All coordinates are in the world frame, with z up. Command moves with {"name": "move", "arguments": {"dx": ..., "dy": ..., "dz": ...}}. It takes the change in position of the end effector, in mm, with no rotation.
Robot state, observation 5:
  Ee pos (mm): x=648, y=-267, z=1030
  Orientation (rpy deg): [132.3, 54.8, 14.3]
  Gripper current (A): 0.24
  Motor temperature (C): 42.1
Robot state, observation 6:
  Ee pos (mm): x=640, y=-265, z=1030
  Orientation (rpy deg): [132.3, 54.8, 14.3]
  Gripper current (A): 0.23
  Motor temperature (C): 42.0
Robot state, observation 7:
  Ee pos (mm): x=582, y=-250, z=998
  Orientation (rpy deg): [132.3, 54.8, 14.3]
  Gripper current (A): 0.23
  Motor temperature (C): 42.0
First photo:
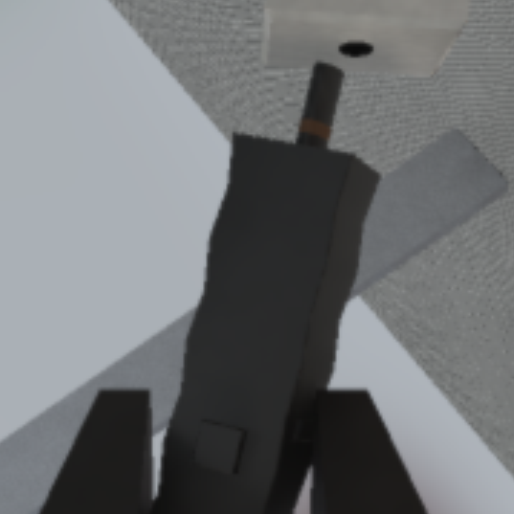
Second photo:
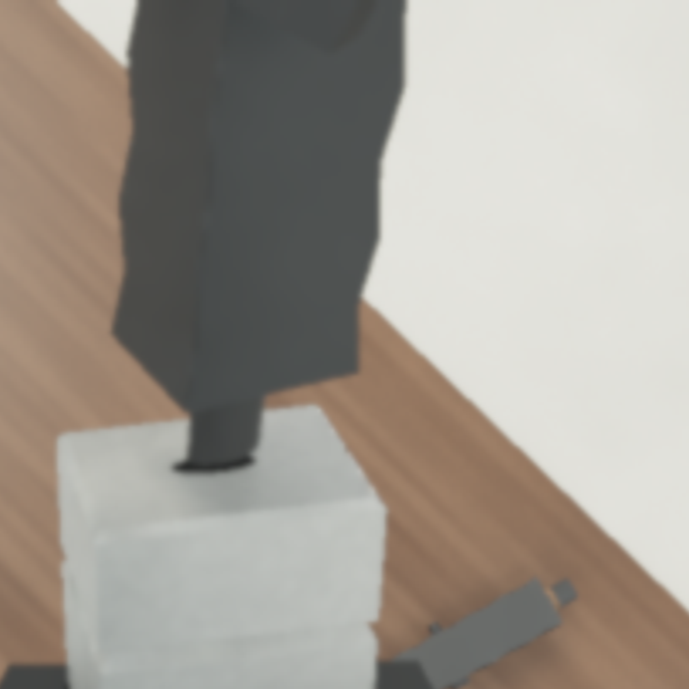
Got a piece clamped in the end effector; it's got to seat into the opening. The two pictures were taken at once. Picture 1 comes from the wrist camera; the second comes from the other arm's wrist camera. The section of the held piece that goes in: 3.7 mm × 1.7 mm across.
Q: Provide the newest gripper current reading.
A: 0.23 A
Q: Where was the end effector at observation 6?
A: x=640, y=-265, z=1030
